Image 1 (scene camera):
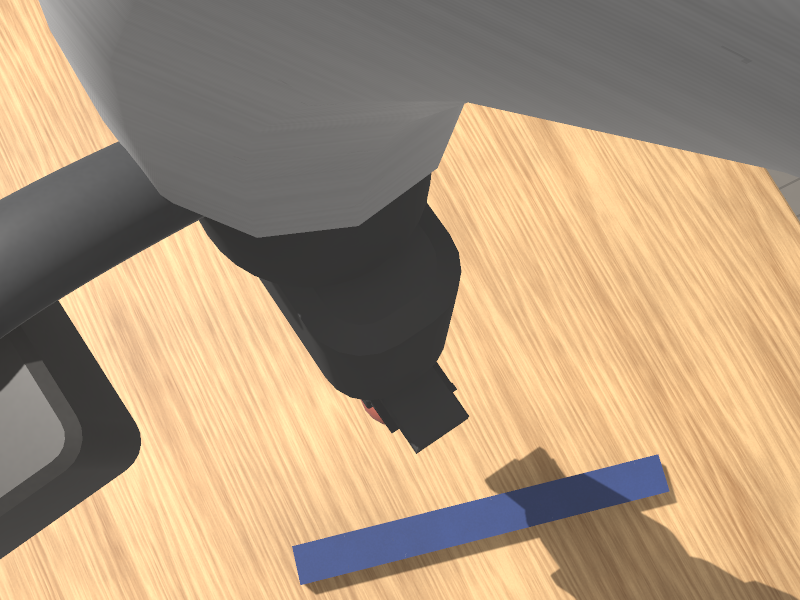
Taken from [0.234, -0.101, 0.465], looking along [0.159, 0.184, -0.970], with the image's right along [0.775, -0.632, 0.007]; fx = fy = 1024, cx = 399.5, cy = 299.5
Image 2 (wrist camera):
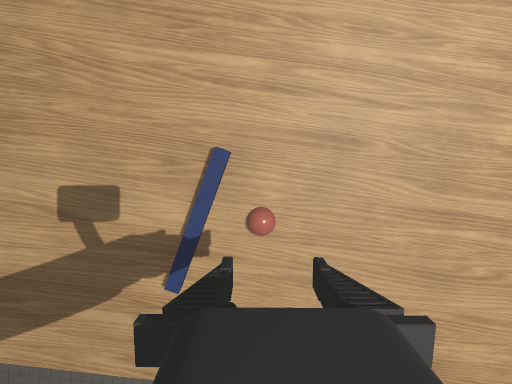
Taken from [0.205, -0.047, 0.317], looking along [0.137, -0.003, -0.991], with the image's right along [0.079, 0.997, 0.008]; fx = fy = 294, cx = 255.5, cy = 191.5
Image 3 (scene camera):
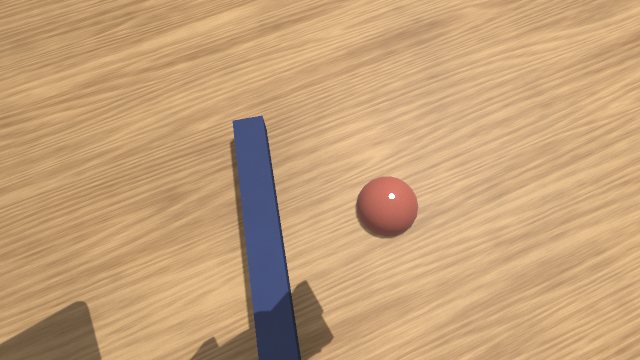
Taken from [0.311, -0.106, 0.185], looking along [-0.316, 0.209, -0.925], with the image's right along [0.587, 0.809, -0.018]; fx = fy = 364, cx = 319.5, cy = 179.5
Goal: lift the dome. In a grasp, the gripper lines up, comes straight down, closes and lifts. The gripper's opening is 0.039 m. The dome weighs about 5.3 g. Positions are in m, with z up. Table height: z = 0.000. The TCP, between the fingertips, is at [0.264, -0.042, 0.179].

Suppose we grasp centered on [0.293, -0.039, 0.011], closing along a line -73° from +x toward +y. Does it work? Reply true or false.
false
